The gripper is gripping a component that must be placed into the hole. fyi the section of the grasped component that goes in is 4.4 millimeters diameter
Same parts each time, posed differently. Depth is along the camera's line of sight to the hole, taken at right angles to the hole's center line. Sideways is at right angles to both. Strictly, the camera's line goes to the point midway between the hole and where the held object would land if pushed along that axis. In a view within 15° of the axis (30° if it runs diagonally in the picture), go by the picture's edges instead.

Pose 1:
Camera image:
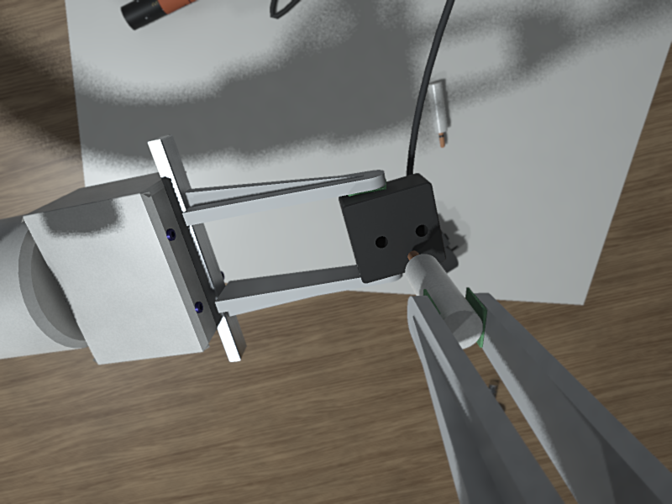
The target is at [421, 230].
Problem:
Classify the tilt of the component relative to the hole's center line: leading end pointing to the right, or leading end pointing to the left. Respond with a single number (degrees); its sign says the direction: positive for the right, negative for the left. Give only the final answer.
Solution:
0

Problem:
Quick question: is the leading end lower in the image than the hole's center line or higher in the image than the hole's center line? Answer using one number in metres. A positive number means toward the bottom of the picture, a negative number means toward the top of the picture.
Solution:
0.0089

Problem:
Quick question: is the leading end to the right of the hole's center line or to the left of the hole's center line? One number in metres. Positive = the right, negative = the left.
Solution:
-0.0036
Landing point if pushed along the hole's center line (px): [411, 252]
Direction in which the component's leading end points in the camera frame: [-0.09, -0.37, 0.93]

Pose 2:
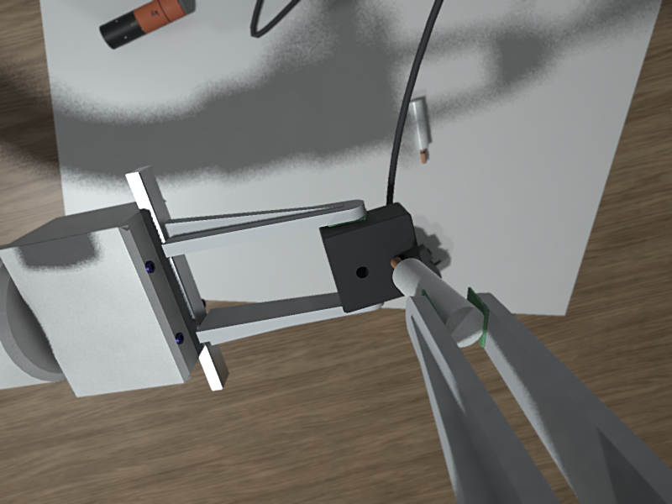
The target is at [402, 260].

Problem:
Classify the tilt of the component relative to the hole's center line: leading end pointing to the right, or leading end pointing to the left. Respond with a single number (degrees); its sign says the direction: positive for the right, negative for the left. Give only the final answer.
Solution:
-6

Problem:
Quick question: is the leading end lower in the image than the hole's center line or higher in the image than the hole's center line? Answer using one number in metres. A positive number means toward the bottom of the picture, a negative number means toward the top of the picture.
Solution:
0.0001

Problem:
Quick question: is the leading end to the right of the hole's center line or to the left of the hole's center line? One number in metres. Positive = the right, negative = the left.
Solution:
-0.0028
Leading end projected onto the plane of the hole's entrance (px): [394, 261]
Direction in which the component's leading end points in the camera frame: [-0.23, -0.31, 0.92]

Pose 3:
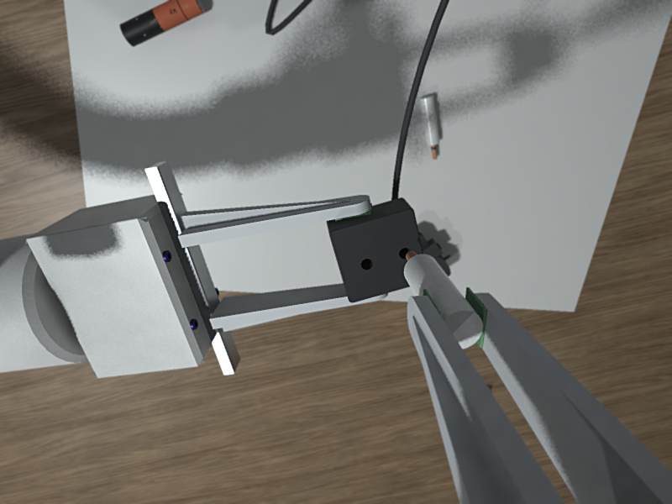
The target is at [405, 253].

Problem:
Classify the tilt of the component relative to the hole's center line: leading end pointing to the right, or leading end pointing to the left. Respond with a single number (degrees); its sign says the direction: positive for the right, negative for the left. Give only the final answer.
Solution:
-1

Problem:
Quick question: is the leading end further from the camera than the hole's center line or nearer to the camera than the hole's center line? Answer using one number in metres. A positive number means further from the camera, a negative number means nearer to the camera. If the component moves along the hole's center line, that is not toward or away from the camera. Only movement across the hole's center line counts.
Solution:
-0.0024

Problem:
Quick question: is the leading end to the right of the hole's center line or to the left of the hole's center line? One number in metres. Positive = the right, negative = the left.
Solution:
0.0016
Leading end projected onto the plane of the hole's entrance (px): [405, 246]
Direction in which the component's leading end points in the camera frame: [-0.10, -0.37, 0.92]

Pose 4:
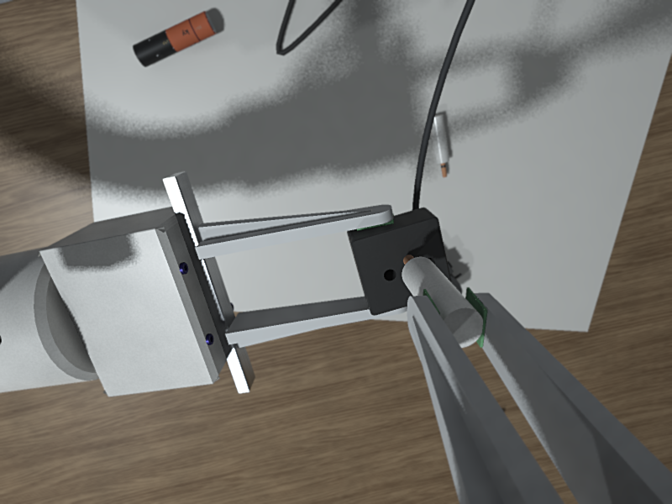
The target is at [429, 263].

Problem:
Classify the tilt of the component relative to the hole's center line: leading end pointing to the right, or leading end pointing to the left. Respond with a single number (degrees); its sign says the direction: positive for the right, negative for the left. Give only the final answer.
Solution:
-2

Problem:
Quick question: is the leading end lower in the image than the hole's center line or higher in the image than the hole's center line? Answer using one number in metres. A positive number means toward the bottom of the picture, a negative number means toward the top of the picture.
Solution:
-0.0028

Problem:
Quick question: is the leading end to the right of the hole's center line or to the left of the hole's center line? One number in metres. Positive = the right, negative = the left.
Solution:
-0.0089
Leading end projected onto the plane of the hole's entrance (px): [407, 257]
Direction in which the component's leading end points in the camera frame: [-0.12, -0.33, 0.94]

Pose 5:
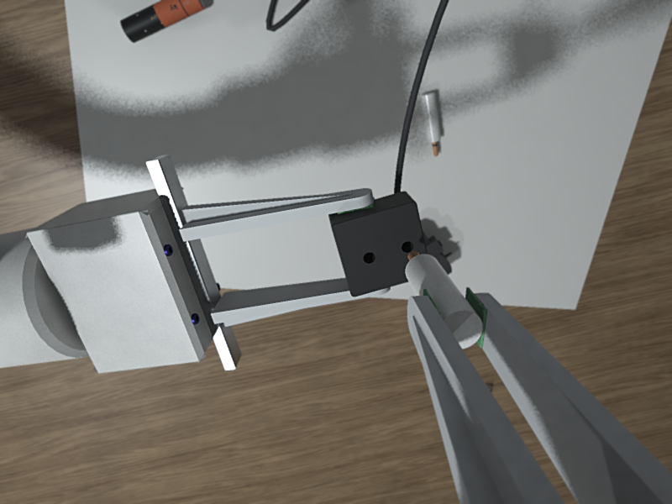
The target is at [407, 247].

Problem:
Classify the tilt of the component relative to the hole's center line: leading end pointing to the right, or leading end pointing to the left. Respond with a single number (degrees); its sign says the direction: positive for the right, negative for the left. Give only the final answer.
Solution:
0

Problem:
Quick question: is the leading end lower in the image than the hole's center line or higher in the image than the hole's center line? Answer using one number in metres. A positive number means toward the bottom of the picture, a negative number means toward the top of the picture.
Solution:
0.0000

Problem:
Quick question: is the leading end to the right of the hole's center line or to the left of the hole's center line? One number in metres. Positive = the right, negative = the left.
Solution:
0.0000
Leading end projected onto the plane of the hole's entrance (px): [407, 247]
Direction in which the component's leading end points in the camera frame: [-0.09, -0.37, 0.93]

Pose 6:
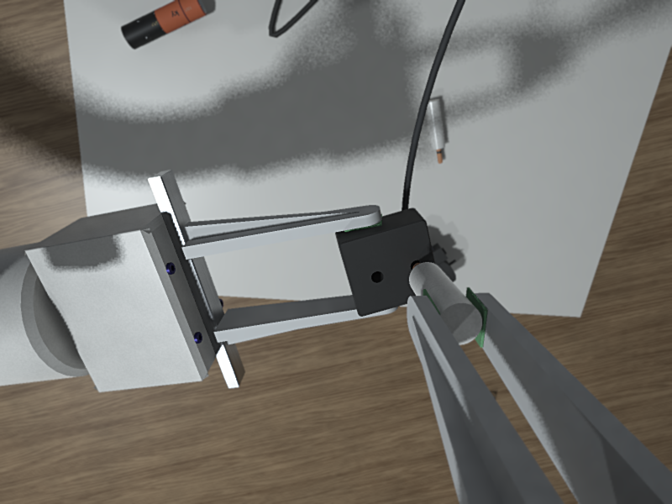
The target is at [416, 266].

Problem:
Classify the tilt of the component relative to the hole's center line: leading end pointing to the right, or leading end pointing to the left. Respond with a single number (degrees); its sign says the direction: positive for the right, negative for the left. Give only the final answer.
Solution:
3

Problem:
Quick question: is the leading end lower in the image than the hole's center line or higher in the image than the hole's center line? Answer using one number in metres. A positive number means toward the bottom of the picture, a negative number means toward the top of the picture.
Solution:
0.0001

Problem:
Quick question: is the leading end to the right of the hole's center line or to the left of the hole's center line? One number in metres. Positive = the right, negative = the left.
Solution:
0.0002
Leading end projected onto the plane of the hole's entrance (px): [417, 266]
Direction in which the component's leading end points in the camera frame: [-0.04, -0.25, 0.97]
